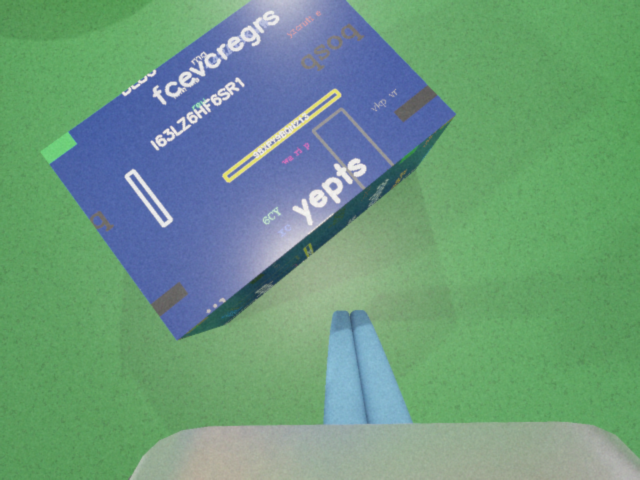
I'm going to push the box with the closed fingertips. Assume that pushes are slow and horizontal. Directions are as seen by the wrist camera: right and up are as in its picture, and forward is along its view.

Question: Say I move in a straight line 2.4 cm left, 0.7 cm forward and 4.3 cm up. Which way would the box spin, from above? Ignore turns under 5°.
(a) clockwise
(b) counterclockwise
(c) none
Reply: c
